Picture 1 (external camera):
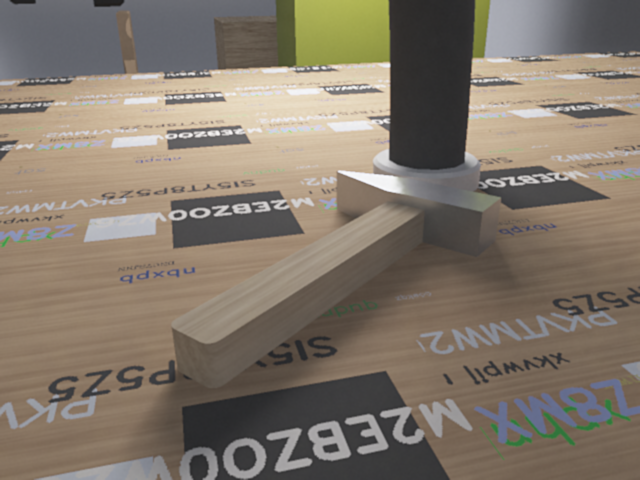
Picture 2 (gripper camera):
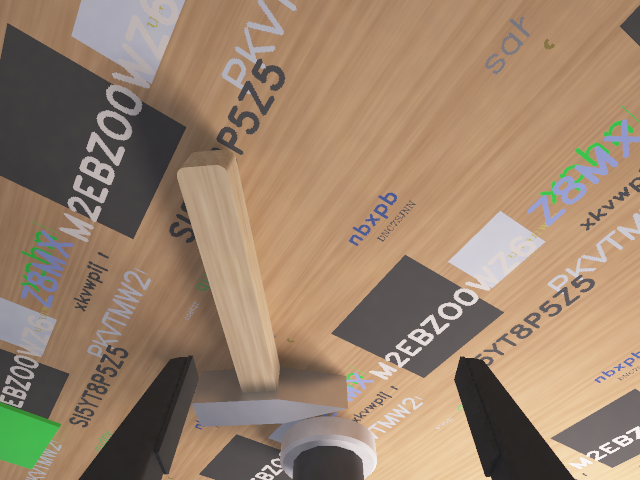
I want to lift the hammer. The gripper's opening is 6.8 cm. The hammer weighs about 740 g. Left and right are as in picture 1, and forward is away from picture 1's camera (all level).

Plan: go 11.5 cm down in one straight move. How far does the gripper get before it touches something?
All the way
